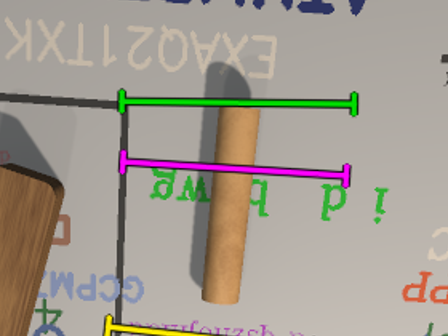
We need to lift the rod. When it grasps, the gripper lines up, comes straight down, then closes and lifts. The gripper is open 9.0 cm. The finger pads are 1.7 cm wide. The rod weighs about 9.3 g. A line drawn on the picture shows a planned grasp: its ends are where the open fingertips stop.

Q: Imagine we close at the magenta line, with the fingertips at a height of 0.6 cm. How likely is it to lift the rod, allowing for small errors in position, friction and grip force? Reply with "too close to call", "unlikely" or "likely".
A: likely
